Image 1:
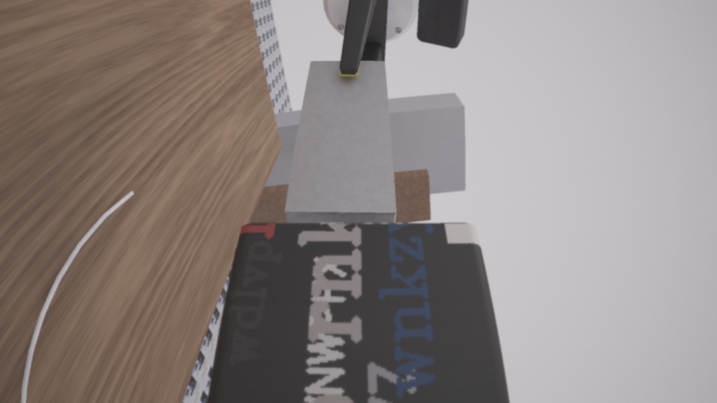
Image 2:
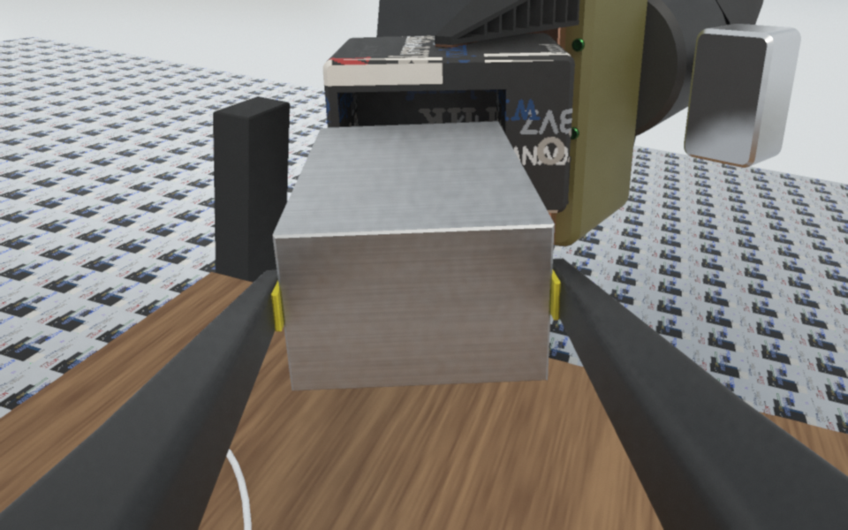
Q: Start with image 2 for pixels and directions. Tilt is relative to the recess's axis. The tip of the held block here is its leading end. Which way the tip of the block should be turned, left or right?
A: It should be turned to the right.
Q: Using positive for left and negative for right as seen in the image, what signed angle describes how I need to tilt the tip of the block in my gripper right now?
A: -3.2°
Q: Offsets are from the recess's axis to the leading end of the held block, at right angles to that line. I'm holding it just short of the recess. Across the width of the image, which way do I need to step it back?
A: To the right.
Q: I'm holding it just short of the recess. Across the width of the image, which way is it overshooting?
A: To the left.
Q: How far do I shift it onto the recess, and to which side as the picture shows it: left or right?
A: 1.8 mm to the right
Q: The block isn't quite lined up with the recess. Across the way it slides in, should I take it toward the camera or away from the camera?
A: toward
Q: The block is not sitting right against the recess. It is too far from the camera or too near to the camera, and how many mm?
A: Too far from the camera, by 3.9 mm.
